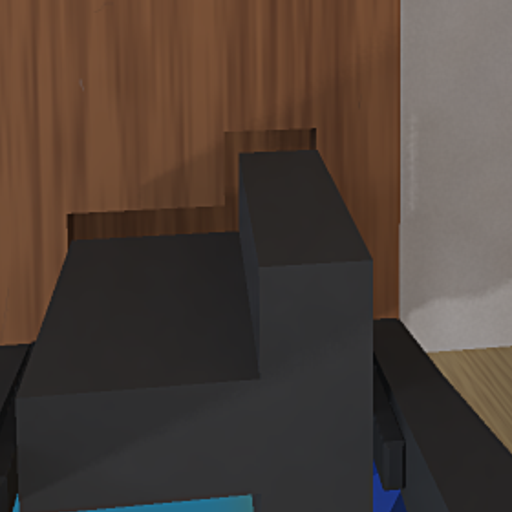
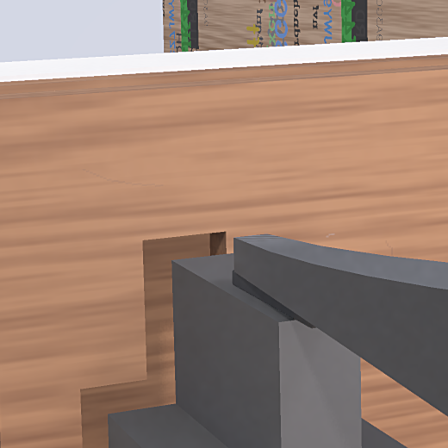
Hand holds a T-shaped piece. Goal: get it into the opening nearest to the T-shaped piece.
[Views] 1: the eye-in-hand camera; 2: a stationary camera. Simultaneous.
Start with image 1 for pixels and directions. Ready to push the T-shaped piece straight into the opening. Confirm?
Yes. It's lined up and straight, so push it straight in.
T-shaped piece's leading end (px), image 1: (197, 273)
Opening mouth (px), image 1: (194, 254)
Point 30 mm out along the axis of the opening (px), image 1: (195, 353)
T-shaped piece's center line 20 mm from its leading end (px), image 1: (198, 343)
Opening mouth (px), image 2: (187, 346)
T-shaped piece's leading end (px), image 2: (209, 362)
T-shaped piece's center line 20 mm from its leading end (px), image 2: (260, 399)
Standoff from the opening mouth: 8.4 mm
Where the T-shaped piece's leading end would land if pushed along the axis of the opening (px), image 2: (190, 348)
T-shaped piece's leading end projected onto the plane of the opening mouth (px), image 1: (197, 250)
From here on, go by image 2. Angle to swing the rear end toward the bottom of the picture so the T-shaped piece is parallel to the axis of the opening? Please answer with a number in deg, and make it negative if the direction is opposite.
0
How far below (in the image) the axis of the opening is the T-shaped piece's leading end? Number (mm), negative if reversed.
0.4
